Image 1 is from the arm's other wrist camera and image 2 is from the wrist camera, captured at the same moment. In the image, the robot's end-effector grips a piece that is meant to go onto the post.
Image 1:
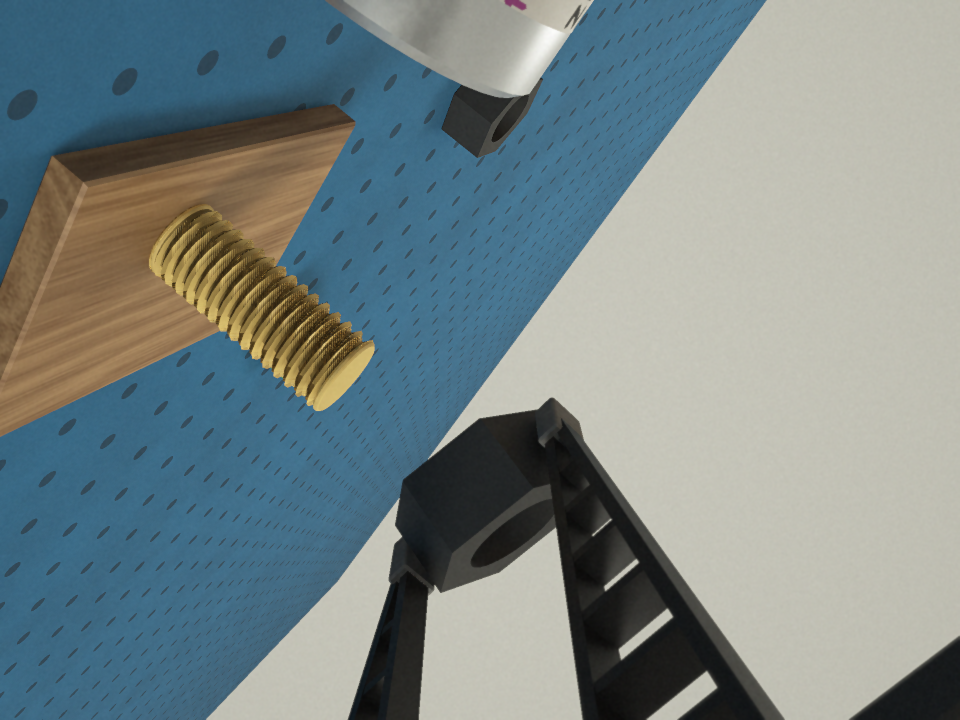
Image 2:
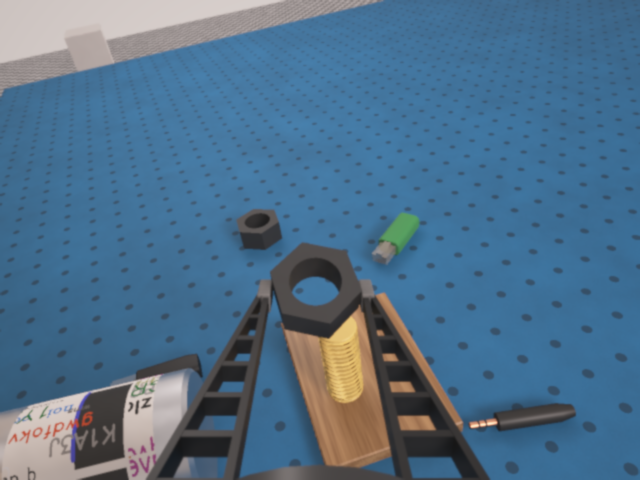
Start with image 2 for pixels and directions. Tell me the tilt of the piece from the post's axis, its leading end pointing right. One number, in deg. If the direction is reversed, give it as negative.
-5
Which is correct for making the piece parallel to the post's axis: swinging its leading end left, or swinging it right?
right
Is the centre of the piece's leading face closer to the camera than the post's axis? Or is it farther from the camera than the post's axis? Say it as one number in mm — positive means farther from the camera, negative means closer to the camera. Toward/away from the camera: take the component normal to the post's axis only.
-12
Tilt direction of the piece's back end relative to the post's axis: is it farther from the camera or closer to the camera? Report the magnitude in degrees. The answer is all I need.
21° closer
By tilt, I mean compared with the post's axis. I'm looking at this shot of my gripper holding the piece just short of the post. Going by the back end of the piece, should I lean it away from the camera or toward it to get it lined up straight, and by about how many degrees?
Away from the camera, 21°
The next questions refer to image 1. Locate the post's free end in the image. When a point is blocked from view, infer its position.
[347, 378]
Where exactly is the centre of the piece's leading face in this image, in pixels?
[465, 466]
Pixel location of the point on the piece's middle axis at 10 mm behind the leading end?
[494, 505]
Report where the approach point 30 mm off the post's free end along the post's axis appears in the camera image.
[452, 468]
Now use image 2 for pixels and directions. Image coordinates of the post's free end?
[336, 326]
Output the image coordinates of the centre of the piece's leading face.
[315, 298]
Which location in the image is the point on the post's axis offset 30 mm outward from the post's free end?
[330, 280]
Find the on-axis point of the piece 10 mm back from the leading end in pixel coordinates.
[315, 288]
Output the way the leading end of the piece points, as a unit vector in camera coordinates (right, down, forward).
[0.00, 0.54, 0.84]
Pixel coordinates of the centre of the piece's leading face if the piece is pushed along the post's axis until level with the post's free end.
[323, 349]
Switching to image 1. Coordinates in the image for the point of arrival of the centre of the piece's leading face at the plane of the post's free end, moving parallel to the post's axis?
[343, 362]
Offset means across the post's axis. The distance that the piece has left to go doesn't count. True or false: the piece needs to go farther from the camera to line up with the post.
True
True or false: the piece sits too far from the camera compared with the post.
False
